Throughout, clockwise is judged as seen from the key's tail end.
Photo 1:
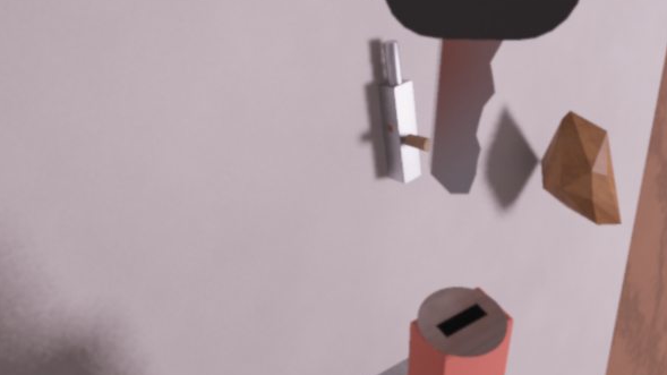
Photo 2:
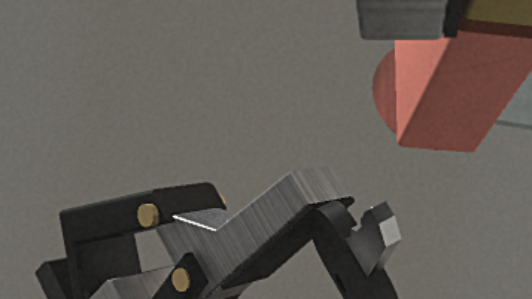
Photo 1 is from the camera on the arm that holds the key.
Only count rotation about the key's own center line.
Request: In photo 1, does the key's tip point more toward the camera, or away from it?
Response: Away
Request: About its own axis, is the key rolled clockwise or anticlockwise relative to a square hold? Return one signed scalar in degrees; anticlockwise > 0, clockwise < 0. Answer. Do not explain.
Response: 0
